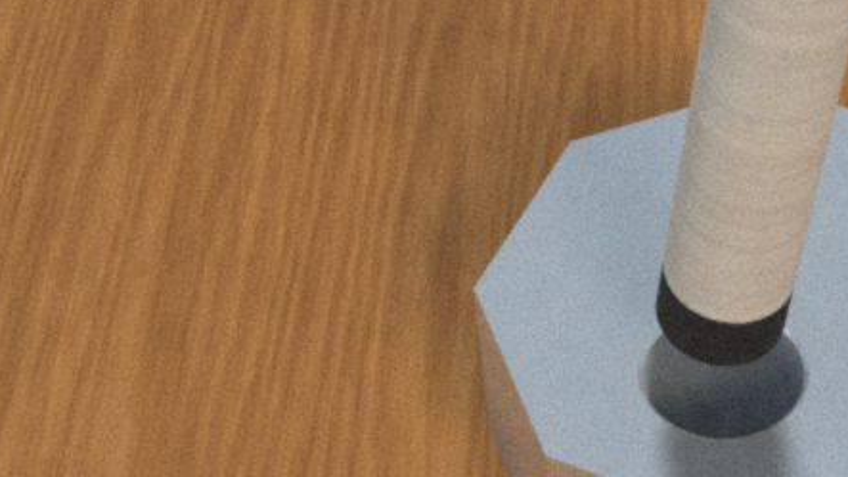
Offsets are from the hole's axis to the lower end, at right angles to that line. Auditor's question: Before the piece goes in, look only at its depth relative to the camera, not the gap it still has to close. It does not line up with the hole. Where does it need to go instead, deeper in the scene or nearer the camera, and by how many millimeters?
Deeper in the scene, 0.9 mm
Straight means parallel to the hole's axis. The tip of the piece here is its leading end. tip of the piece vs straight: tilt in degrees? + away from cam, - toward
+6°
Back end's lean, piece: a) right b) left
a
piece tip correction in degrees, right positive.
8
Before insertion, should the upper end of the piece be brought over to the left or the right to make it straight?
left
